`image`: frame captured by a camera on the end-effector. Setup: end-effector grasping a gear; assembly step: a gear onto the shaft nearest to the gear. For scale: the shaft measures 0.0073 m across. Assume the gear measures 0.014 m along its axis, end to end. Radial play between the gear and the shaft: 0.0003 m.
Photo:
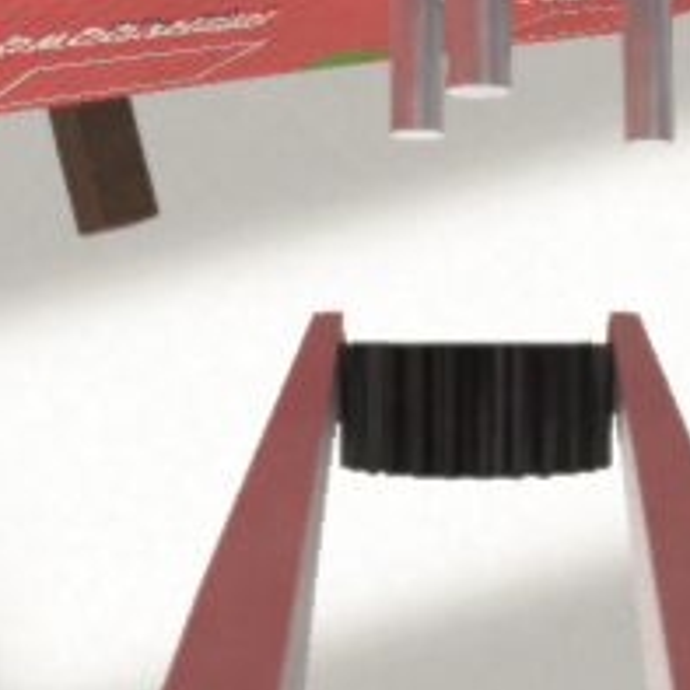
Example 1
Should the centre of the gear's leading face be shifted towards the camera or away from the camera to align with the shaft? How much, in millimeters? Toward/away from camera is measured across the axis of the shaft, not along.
Away, 0.1 mm
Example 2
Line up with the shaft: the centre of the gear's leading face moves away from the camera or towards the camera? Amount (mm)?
Away, 0.1 mm
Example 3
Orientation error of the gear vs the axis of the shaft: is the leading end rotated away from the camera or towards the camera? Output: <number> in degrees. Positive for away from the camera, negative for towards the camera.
0
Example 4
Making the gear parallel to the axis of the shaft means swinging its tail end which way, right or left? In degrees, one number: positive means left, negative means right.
0
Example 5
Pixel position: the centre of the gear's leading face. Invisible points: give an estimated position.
[476, 341]
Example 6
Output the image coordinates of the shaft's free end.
[478, 91]
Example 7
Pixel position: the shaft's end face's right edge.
[510, 91]
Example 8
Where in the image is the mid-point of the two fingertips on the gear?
[476, 328]
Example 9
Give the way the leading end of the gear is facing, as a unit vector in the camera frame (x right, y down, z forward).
[0.00, -1.00, 0.08]
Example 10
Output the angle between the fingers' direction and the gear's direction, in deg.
57°
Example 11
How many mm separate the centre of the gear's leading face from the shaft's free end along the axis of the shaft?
27.7 mm
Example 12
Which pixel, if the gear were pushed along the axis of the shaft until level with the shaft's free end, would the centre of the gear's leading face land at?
[476, 91]
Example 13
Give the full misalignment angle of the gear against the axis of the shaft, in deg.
0°
